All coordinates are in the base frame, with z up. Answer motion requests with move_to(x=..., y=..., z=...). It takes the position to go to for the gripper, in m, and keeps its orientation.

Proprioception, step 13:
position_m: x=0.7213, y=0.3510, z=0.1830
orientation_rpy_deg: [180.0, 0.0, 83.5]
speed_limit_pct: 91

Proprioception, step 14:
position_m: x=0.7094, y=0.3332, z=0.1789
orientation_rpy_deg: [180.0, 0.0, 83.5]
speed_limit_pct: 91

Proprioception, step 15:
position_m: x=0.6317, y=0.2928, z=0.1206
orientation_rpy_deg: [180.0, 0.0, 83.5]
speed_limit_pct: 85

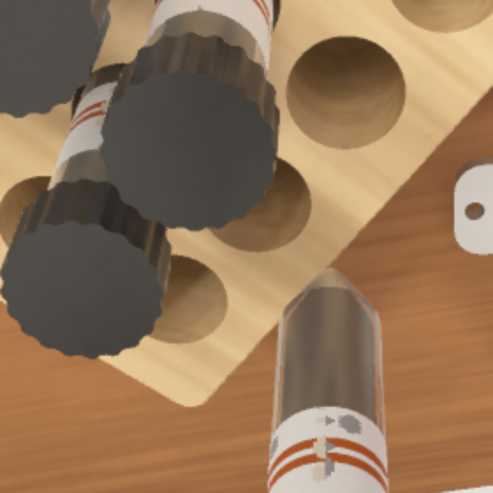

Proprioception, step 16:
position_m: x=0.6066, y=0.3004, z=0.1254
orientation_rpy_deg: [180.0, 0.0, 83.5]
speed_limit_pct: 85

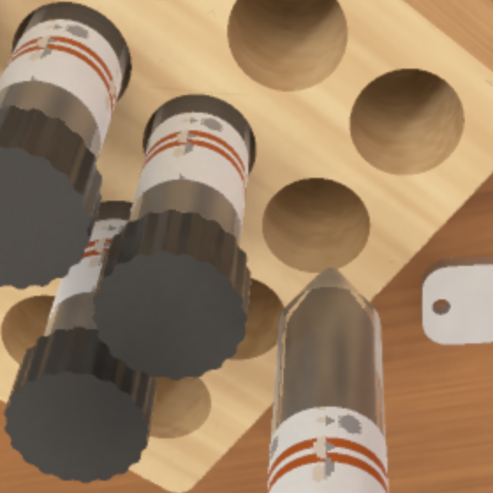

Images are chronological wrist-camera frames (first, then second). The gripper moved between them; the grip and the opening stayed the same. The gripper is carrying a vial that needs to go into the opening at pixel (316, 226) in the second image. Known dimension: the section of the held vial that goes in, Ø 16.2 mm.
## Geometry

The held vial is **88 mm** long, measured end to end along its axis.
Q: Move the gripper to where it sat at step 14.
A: move_to(x=0.7094, y=0.3332, z=0.1789)

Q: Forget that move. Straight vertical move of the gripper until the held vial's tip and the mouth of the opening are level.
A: move_to(x=0.6066, y=0.3004, z=0.1177)

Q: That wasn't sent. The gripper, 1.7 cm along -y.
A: move_to(x=0.6066, y=0.2834, z=0.1254)
